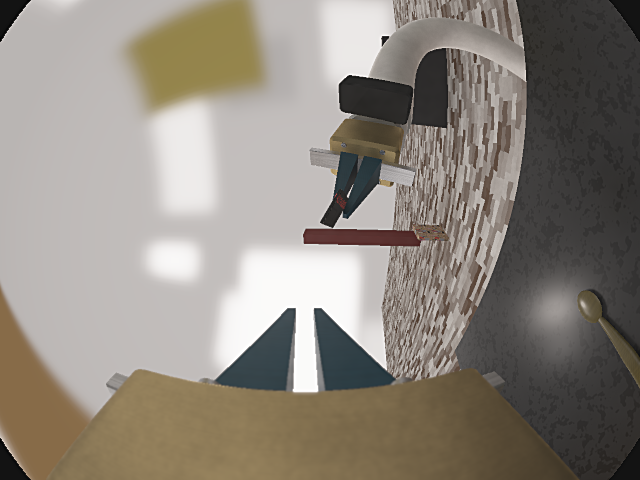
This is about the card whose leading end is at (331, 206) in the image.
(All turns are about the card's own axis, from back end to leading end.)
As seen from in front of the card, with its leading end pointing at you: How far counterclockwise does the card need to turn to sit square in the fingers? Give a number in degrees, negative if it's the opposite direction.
16
